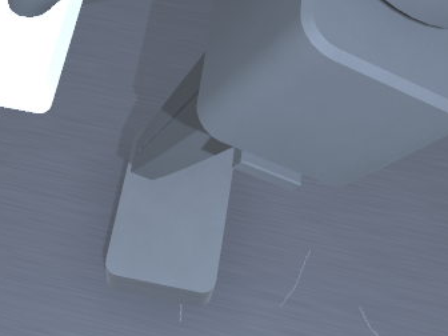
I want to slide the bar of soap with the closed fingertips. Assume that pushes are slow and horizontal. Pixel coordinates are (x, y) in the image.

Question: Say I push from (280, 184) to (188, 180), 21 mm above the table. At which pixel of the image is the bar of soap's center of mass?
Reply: (171, 214)

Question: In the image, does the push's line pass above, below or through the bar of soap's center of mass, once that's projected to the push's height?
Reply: Above it

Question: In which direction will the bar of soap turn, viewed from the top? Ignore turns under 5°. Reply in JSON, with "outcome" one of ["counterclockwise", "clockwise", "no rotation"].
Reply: {"outcome": "counterclockwise"}
